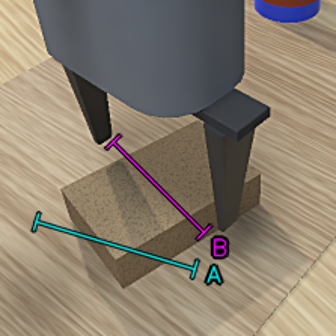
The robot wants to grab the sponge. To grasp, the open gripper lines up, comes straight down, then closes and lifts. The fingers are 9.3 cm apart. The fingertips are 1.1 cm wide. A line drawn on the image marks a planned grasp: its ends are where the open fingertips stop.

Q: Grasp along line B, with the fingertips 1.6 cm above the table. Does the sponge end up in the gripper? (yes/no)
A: yes
